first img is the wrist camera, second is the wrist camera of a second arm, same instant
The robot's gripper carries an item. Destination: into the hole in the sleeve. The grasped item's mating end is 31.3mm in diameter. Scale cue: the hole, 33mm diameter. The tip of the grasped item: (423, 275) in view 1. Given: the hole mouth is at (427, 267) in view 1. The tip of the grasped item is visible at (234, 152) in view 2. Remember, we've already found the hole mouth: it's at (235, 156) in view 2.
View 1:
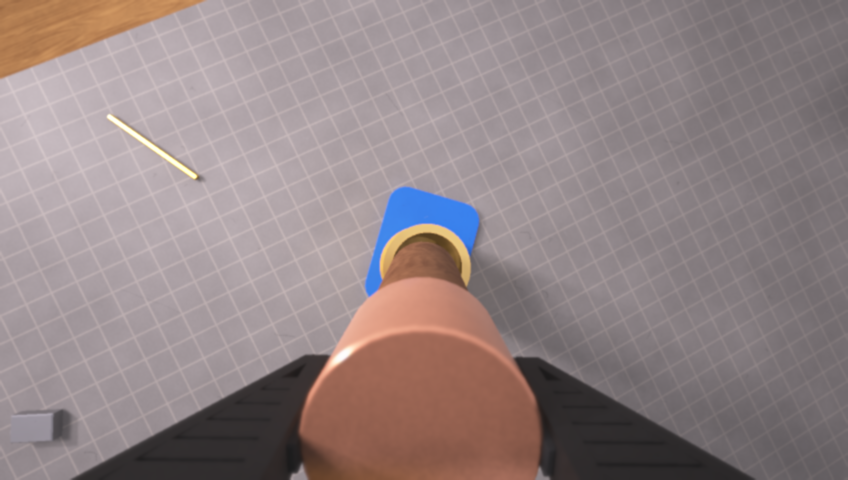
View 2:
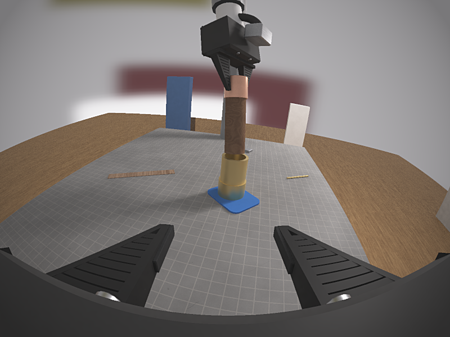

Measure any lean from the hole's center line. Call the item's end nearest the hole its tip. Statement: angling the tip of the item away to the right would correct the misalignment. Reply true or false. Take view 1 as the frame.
false

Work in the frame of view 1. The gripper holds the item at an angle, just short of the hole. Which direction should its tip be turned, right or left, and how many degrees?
Left, 6 degrees

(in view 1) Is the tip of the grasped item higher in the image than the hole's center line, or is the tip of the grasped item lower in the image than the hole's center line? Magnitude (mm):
lower, 3.6 mm

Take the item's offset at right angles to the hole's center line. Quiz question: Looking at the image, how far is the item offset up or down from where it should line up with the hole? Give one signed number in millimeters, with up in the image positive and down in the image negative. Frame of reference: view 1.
-3.6 mm

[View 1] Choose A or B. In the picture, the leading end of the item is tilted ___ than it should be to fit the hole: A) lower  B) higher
B
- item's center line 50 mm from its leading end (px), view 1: (422, 309)
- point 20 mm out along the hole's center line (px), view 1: (432, 269)
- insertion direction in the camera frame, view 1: [-0.10, 0.05, 0.99]
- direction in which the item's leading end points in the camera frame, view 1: [0.00, -0.12, 0.99]
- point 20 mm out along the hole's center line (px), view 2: (236, 143)
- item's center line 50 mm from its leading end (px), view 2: (235, 120)
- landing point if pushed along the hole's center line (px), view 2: (234, 155)
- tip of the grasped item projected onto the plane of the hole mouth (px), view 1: (422, 275)
